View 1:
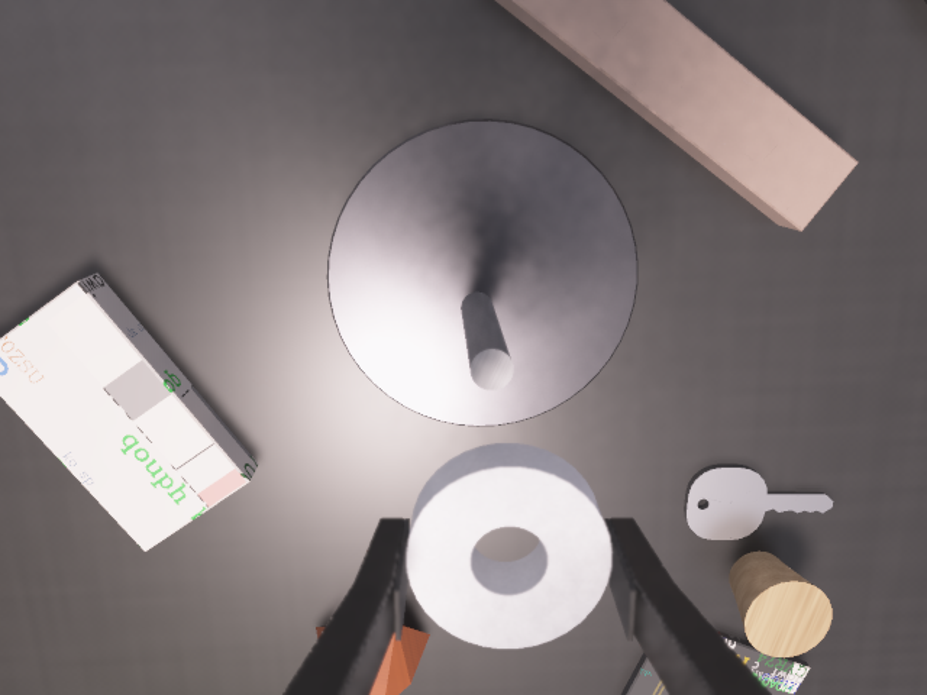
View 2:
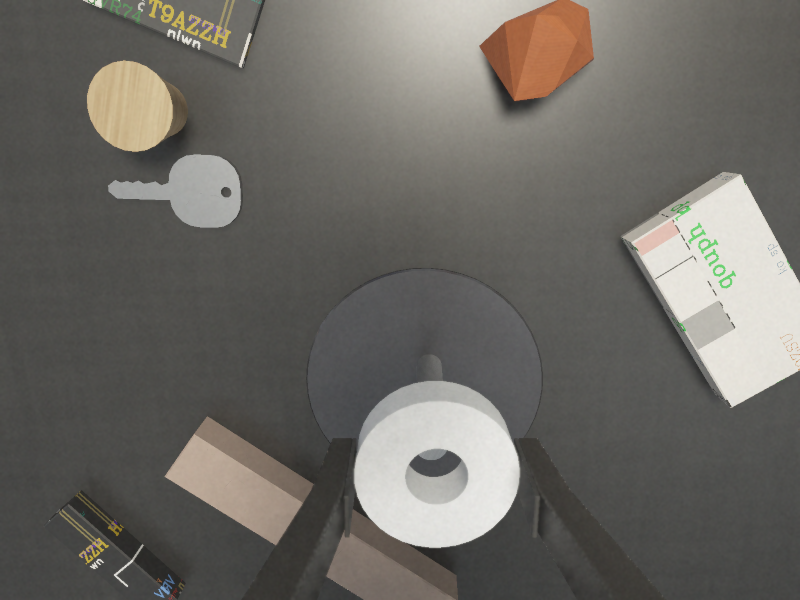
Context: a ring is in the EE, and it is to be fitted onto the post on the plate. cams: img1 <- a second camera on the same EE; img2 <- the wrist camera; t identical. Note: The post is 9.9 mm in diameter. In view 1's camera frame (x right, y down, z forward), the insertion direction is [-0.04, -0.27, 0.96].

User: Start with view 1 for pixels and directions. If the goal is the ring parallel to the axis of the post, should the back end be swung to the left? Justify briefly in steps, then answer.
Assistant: Leading end at (505, 529)
10 mm back along its center line: (508, 558)
If it were straight, that would be at (510, 558)
The difference has a component of 2.0 px to the left
At about 5.74 px/mm, that's 2.0 / 5.74 = 0.3 mm
Its back end leans asin(0.3 / 10) = 2° that way, so its leading end points to the right
=> No
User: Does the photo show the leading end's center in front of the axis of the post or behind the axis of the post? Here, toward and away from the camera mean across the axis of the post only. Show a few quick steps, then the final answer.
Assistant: View 1: leading end at (505, 529), post at (491, 369)
View 2: leading end at (434, 451), post at (431, 445)
Let g be the gap along the axis, d the offset away from view 1's camera, and s the offset to the right in view 1
s ≈ -3.8 mm
In view 1 it looks 29.7 mm out along the axis: 0.31 g + 0.95 d + 0.03 s = 29.7
In view 2 it looks 1.3 mm out along the axis: 0.48 g - 0.86 d + 0.14 s = 1.3
Solving: g = 37.9 mm, d = 19.0 mm
=> Behind
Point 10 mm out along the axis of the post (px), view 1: (495, 383)
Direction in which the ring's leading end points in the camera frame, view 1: [0.00, -0.27, 0.96]
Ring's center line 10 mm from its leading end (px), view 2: (436, 474)
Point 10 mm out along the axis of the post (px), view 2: (431, 462)
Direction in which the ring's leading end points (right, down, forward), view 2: [0.00, -0.27, 0.96]
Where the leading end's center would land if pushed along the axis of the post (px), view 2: (431, 385)
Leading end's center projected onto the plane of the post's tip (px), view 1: (491, 448)
